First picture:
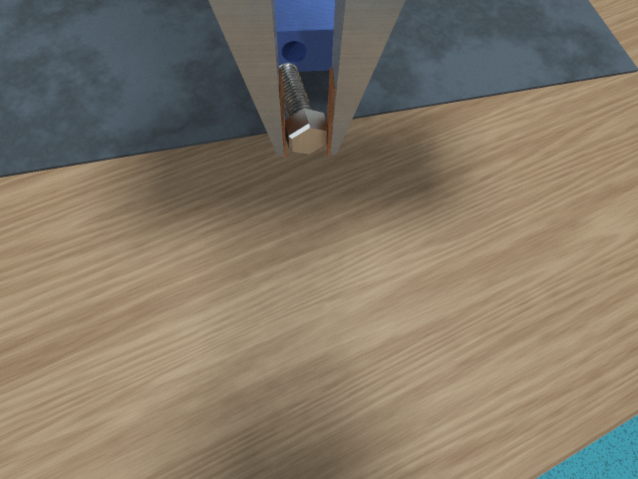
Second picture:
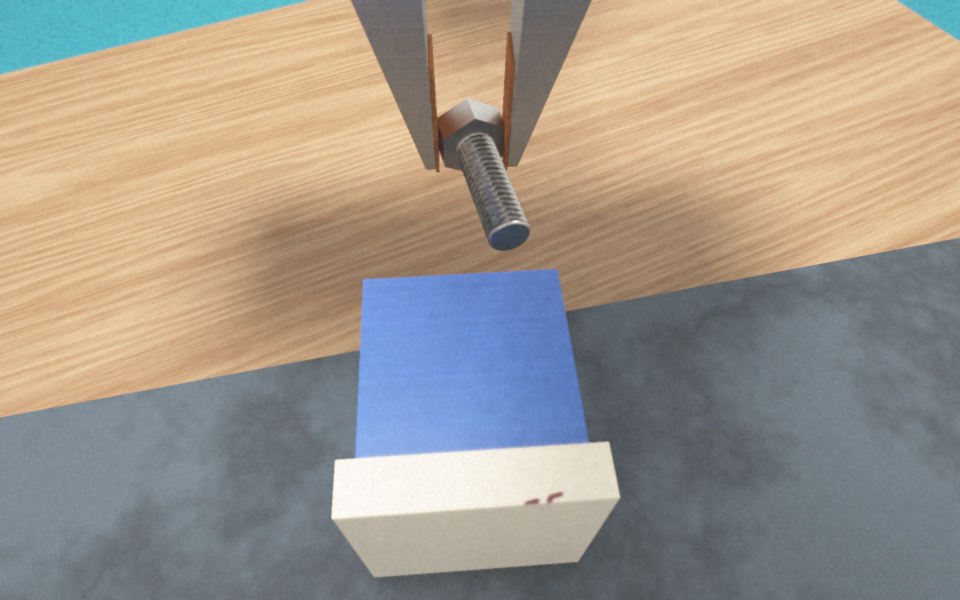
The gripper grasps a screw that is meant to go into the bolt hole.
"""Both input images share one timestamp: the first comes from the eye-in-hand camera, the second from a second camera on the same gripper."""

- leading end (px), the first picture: (286, 72)
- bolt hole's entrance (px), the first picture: (294, 51)
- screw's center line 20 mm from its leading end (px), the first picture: (298, 107)
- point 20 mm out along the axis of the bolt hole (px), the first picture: (296, 86)
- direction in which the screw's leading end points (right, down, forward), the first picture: [-0.27, -0.88, 0.40]
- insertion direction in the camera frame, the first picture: [-0.07, -0.92, 0.39]
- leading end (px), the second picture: (510, 237)
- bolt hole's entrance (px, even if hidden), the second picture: (496, 302)
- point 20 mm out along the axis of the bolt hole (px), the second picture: (489, 229)
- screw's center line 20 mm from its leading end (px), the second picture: (485, 173)
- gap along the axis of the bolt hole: 14.8 mm
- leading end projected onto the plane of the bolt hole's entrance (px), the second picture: (517, 292)
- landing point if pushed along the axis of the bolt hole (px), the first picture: (284, 46)

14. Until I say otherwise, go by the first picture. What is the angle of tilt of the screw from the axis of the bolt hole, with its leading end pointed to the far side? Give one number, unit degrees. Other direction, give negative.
1

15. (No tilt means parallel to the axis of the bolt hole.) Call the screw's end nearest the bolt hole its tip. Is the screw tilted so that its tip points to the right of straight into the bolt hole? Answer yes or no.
no

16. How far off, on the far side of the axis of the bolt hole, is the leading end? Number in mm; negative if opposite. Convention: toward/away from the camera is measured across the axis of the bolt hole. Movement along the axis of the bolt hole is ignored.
-3.0

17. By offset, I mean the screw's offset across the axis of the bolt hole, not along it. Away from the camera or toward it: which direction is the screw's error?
Toward the camera.
